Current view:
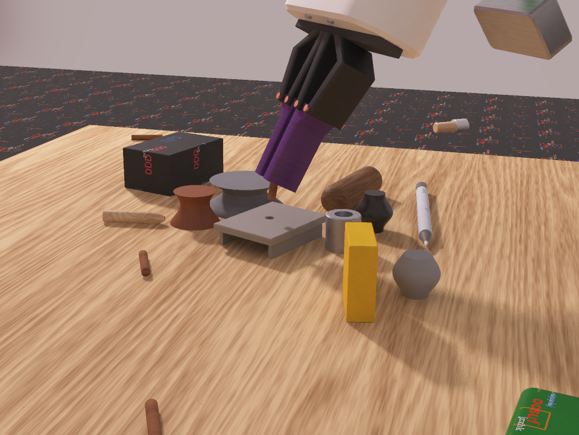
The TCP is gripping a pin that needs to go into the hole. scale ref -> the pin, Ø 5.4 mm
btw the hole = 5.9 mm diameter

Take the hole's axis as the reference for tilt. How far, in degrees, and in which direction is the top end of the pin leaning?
9° to the right
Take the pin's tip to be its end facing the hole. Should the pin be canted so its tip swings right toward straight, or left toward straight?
Right
